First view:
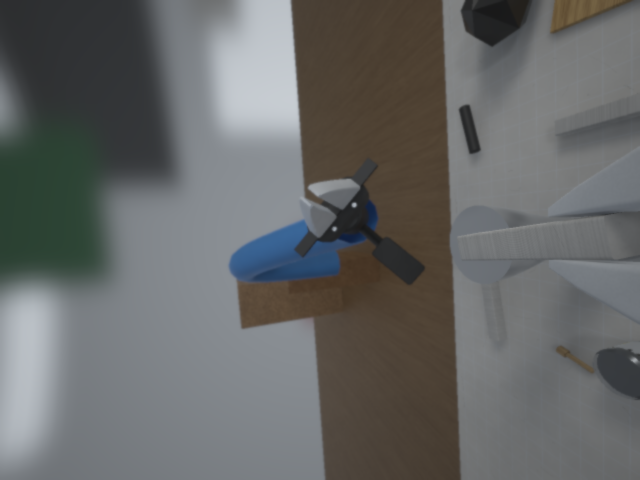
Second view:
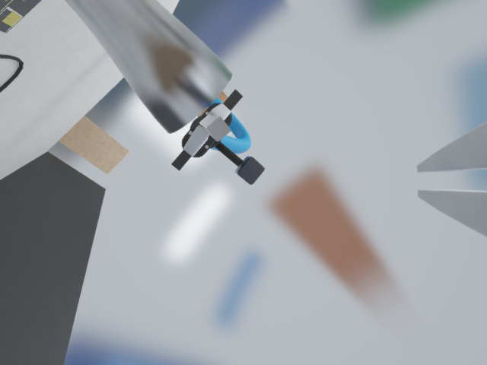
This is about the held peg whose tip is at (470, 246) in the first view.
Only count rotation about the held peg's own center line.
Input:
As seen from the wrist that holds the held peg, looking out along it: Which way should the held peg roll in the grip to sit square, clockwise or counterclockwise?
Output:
clockwise

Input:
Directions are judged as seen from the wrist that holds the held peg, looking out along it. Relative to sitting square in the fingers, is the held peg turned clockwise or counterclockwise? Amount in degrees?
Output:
counterclockwise, 9°

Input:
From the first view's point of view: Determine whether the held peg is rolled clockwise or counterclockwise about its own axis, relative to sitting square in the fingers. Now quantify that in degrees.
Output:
counterclockwise, 9°

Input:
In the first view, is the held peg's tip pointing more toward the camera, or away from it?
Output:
away

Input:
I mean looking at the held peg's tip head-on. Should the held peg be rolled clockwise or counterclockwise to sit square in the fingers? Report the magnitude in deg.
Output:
counterclockwise, 9°
